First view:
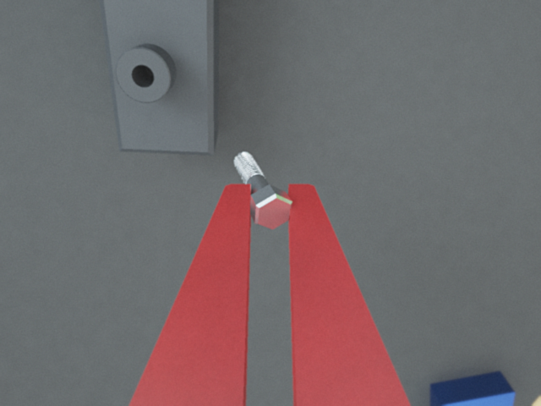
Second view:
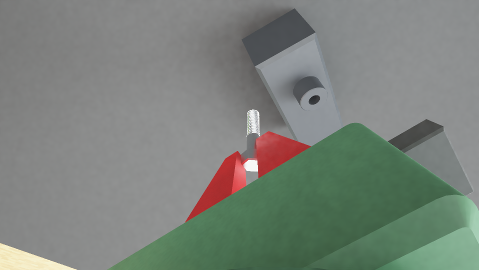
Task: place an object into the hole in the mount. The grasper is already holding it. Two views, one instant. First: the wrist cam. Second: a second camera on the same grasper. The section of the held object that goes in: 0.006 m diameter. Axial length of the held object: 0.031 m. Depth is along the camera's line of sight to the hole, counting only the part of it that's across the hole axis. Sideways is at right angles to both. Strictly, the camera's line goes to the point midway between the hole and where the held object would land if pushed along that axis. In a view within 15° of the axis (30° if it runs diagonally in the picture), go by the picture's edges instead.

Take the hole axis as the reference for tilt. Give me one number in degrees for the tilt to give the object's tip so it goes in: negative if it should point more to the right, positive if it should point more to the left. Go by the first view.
-15°
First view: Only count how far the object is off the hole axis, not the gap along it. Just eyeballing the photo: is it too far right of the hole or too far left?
It's too far right.
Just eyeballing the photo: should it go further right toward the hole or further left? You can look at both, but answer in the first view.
It should go further left.
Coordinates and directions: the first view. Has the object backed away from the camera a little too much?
Yes
